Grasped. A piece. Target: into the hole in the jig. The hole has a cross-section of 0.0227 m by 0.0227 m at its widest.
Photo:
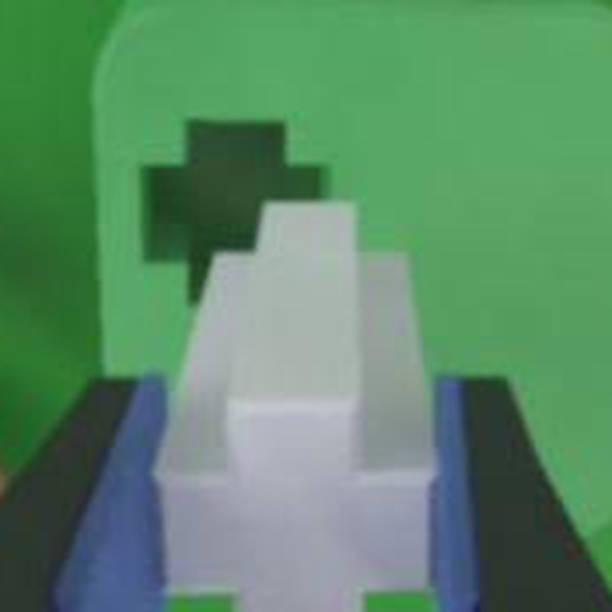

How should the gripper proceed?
Tilt the piece's rear end 3° right, pivoting on its tip. Shift the piece 7.9 mm left and 2.7 mm up in the image. Then push it straight in.
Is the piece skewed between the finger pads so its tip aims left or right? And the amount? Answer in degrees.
2° left
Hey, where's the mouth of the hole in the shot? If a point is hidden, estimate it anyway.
(236, 214)
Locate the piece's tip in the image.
(311, 292)
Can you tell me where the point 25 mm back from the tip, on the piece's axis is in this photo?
(307, 367)
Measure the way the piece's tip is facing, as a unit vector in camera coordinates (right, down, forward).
[-0.03, -0.32, 0.95]
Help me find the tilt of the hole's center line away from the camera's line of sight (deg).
14
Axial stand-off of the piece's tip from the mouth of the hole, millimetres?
Unclear from nearly end-on: roughly 15 to 36 mm. A side view would help.
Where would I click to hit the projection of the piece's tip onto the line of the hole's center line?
(236, 269)
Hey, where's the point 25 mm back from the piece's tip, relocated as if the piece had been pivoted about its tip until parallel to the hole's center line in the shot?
(323, 372)
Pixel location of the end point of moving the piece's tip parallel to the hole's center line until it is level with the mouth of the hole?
(303, 235)
